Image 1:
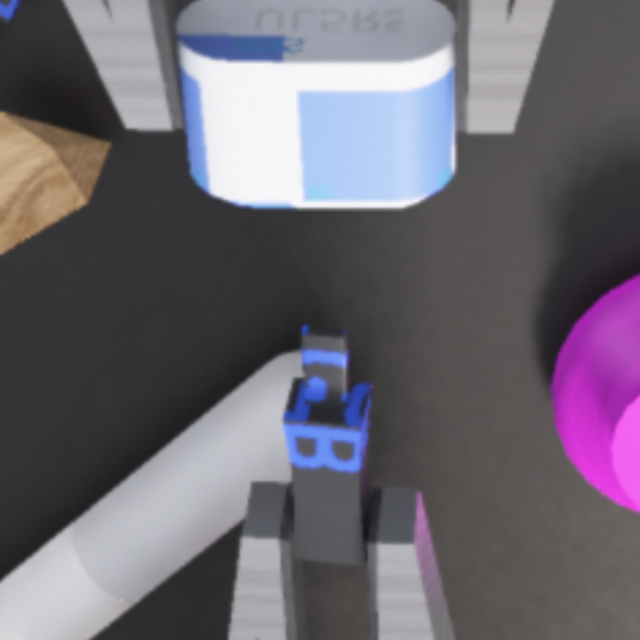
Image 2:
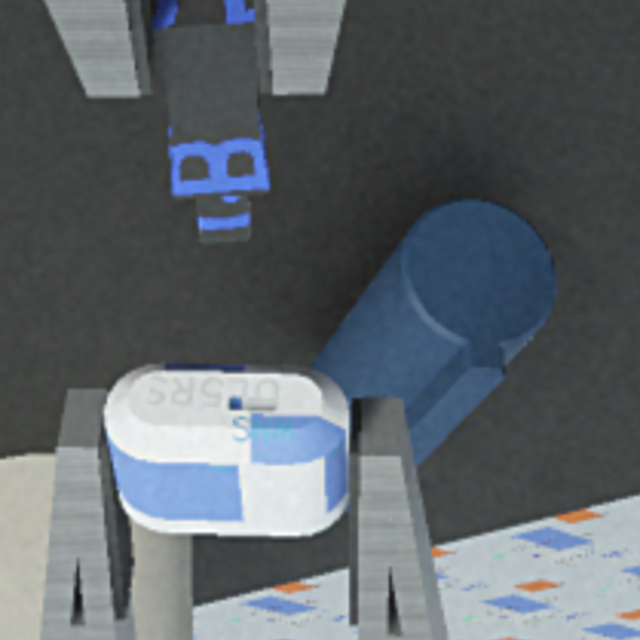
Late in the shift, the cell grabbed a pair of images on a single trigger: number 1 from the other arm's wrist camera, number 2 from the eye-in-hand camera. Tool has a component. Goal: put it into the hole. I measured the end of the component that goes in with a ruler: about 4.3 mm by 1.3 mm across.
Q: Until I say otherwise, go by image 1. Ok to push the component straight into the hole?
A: Not yet. Turn the component 7° clockwise, as seen from its tail end. Move the component 2 mm left and 4 mm toward the camera. Then push it straight in.
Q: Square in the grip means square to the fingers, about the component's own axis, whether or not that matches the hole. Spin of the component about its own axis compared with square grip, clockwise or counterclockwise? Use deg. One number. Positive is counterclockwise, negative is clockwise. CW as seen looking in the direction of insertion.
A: 5
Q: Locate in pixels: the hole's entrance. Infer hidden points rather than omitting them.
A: (294, 187)
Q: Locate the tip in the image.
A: (323, 331)
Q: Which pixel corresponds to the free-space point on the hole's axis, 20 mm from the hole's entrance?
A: (304, 359)
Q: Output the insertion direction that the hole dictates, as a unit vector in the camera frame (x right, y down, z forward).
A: [0.01, -0.72, -0.69]
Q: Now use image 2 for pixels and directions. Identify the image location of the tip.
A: (225, 235)
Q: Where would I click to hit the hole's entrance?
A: (252, 403)
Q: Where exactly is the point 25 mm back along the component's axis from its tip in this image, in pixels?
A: (207, 37)
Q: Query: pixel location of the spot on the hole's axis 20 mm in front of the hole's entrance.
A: (241, 279)
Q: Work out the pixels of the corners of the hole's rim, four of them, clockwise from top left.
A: (227, 395), (277, 396), (276, 411), (226, 410)
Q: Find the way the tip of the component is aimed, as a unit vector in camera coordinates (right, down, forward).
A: [0.01, 0.52, 0.85]
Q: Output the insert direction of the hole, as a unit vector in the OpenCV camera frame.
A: [0.01, 0.51, 0.86]
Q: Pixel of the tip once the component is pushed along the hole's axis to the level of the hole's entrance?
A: (238, 364)
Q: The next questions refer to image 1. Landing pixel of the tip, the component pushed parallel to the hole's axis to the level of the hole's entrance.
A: (315, 157)
